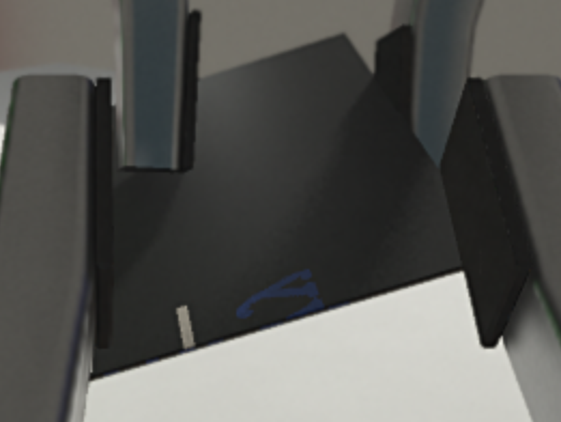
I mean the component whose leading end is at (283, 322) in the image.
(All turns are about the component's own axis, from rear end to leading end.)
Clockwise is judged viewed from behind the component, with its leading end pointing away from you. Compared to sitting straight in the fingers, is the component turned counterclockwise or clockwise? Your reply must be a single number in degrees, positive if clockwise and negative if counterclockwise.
23
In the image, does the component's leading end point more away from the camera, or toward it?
toward
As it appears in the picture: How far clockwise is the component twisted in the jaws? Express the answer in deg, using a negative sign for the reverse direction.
-23
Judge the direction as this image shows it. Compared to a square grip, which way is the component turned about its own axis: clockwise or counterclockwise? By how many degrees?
counterclockwise, 23°
